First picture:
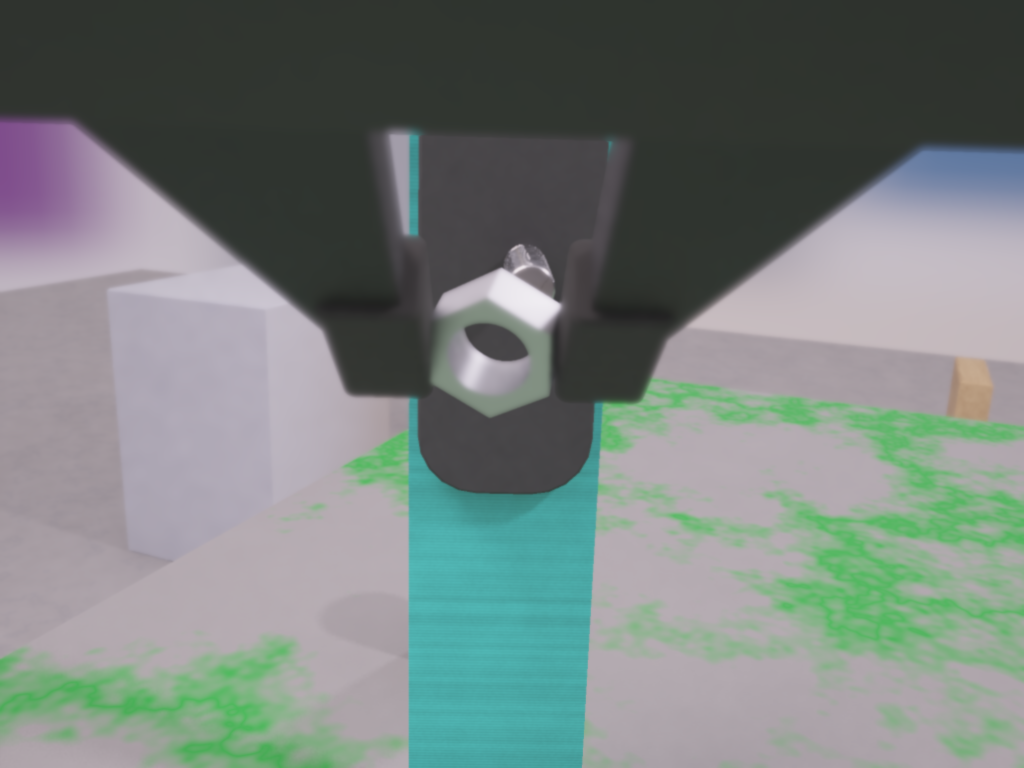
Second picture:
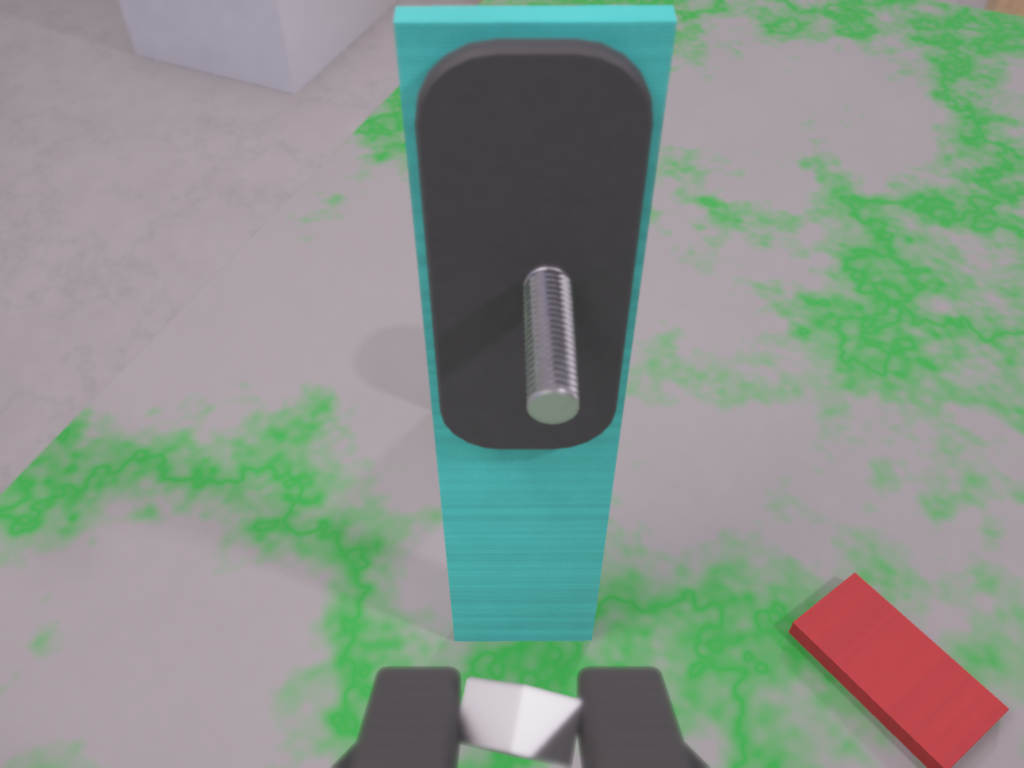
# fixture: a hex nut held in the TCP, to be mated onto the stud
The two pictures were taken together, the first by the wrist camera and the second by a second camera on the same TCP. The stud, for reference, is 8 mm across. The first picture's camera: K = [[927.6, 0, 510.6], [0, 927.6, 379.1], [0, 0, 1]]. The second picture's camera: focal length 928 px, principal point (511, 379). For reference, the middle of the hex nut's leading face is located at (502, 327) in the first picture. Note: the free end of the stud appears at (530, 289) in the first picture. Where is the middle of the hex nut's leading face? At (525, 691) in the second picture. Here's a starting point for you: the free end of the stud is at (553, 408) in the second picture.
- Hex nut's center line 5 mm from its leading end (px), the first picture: (492, 350)
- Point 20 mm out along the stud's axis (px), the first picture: (535, 313)
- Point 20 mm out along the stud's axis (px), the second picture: (558, 522)
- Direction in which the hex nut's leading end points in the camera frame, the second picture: [0.20, -0.90, 0.39]
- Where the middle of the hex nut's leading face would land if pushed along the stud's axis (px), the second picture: (520, 394)
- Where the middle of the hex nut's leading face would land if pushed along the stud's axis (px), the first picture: (500, 269)

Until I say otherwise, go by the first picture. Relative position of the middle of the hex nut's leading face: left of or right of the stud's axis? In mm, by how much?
4.8 mm left

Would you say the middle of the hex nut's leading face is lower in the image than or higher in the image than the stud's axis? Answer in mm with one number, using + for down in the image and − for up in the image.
-3.2

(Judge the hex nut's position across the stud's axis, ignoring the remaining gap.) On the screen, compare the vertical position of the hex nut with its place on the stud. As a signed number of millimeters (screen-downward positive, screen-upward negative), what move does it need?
+3.2 mm

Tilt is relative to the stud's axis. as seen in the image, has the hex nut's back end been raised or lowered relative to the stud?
it's been lowered.

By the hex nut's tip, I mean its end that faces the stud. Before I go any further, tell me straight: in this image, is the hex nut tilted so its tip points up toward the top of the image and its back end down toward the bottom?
Yes

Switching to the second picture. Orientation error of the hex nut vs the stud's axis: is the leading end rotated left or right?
Right

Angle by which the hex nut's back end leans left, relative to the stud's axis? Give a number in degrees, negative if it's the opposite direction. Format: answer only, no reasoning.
12
